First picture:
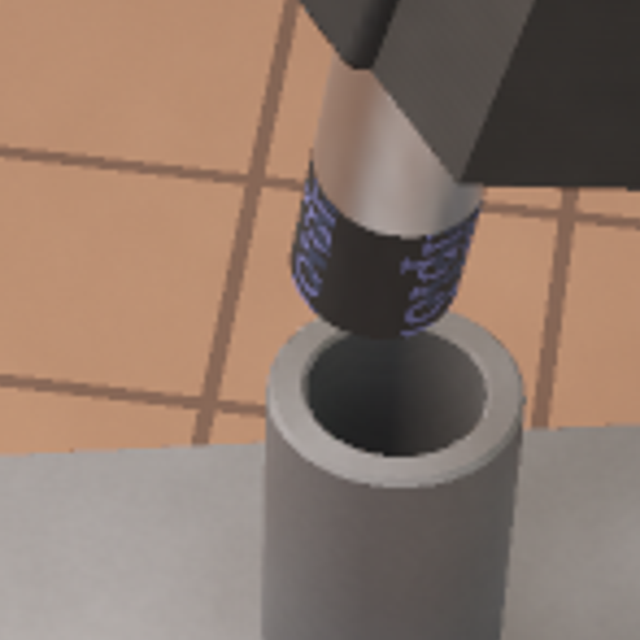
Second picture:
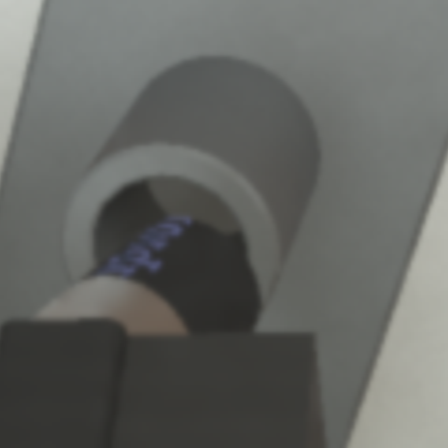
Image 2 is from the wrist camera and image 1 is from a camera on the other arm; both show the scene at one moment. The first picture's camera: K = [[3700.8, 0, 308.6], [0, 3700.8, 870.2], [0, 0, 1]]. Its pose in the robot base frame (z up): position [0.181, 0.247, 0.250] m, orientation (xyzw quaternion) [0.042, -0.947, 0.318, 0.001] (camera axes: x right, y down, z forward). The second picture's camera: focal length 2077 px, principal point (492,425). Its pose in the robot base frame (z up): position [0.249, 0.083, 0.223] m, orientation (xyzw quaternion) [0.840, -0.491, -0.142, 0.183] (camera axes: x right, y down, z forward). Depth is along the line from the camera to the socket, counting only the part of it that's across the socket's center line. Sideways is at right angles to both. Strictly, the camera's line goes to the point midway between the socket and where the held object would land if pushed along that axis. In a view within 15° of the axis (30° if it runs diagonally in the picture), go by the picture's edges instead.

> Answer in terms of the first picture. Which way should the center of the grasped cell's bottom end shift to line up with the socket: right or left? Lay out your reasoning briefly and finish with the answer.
Tip at (374,269), socket at (396,387)
Gap along the axis ≈ 7.3 mm
Pushed straight in, it lands at (369,355)
Its miss has a component of 29.0 px left
Scale that way ≈ 16.0 px/mm
Offset = 29.0 / 16.0 = 1.8 mm
Answer: Right
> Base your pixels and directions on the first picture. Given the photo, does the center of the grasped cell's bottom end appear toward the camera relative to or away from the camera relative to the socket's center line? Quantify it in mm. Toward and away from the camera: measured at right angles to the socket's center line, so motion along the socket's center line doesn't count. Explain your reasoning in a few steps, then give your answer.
The first picture: tip at (374,269), socket at (396,387)
The second picture: tip at (192,287), socket at (168,252)
Let g be the gap along the axis, d the offset away from the first picture's camera, and s the offset to the right in the first picture
s ≈ -1.8 mm
In the first picture it looks 7.0 mm out along the axis: 0.7 g + 0.71 d = 7.0
In the second picture it looks 2.6 mm across the axis (right is positive): 1.0 d + 0.04 s = 2.6
Solving: g = 7.3 mm, d = 2.7 mm
Answer: 2.7 mm away
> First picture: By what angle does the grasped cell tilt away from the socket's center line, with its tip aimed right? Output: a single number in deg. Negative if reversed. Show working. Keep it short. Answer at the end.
Tip at (374,269)
10 mm back along its center line: (398,174)
If it were straight, that would be at (381,145)
The difference has a component of 18.1 px right
At about 17.0 px/mm, that's 18.1 / 17.0 = 1.1 mm
Its tail end leans asin(1.1 / 10) = 6° that way, so its tip points left
Answer: -6
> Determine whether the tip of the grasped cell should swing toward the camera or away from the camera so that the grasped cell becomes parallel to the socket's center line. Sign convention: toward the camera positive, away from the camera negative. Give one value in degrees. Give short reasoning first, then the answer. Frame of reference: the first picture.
If it were straight, the grasped cell would be seen about 46° from end-on
It's seen about 35° from end-on
Its tail end leans 46 - 35 = 11° toward the camera, so its tip points away from the camera
Answer: 11
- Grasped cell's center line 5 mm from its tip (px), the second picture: (162,315)
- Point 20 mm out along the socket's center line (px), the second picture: (106,369)
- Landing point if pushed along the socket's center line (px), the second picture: (211,248)
